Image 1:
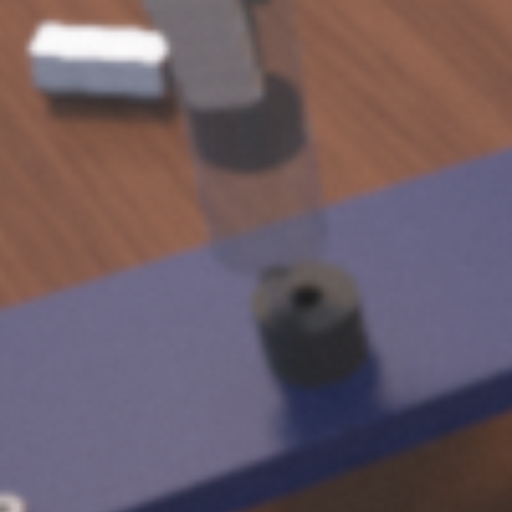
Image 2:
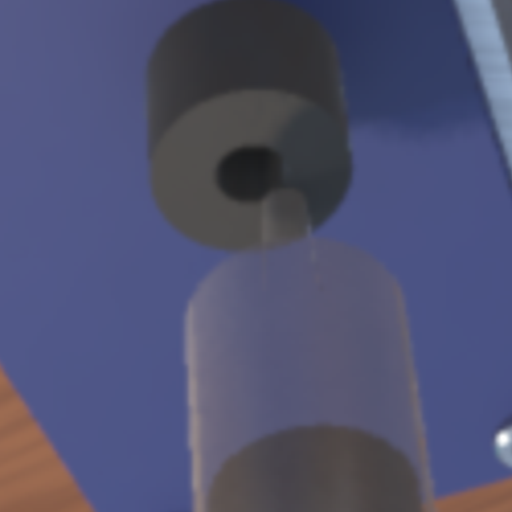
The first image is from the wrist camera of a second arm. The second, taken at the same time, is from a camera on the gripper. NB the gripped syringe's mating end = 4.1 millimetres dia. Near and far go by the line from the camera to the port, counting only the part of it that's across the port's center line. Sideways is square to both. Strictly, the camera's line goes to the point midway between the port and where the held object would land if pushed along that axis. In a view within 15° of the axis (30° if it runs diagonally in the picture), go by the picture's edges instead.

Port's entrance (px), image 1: [304, 297]
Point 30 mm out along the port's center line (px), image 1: [265, 128]
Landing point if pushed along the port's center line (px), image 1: [283, 310]
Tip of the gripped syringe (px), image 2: [283, 205]
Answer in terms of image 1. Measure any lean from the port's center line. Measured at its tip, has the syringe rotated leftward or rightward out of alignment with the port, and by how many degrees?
Leftward, 2°
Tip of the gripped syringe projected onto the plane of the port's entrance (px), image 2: [283, 203]
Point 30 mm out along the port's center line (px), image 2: [281, 486]
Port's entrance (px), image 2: [251, 174]
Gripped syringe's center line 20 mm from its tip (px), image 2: [302, 396]
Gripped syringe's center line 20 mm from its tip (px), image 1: [262, 198]
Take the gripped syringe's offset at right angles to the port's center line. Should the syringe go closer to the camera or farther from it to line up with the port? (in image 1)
Farther
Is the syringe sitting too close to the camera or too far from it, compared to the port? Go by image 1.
Too close
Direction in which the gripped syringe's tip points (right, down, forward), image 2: [-0.01, -0.78, 0.62]
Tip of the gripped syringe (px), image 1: [283, 309]
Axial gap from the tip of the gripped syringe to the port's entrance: 0.0002 m
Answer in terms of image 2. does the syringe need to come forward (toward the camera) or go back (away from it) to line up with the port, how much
forward, 3.1 mm
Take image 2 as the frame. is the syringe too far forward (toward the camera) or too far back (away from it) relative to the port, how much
too far back, 3.1 mm
